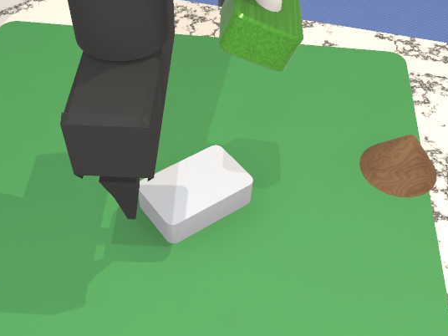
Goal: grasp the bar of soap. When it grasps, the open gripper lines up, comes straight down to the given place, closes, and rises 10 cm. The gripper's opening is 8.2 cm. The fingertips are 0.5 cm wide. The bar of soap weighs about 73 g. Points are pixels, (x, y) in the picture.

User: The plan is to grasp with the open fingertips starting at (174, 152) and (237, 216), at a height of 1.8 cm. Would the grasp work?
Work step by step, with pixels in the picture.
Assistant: Way in: clear.
The fingers overlap it by 0.5 cm from their tips.
Width at the pads: 5.0 cm
Once gripped, the pads press on it head-on.
Weight: about 73 g
Center of mass: (195, 192), 0.8 cm horizontally from the middle of where it's gripped
The pads can hold that.
Answer: Yes
